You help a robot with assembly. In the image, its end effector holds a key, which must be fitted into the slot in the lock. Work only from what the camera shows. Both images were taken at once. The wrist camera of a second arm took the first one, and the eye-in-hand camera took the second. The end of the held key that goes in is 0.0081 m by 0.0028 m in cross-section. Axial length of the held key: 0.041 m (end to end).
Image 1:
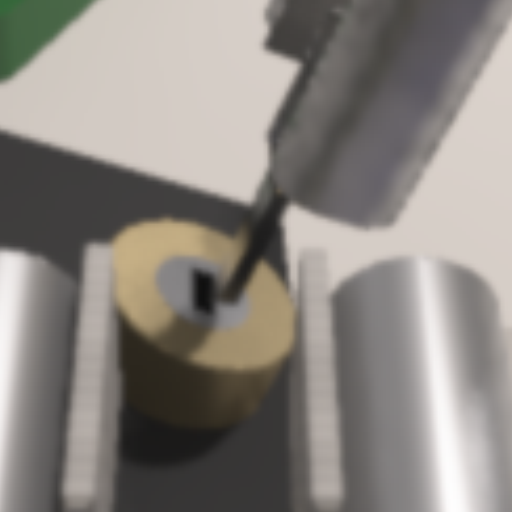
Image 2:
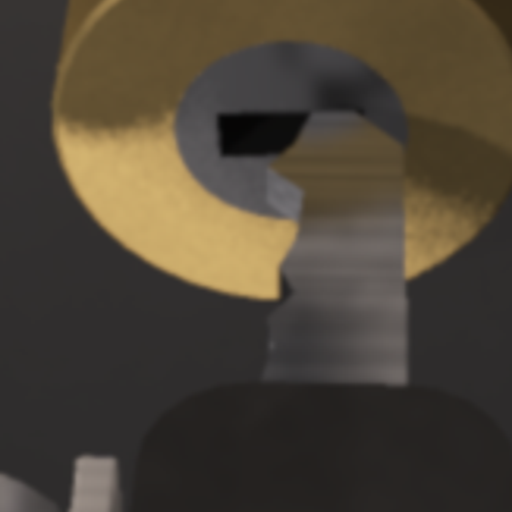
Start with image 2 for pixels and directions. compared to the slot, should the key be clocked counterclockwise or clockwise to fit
counterclockwise

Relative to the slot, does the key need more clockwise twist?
No.

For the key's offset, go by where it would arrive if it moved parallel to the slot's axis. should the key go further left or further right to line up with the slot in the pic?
further left

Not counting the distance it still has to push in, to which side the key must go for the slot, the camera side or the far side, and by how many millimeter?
To the far side, 2 mm.
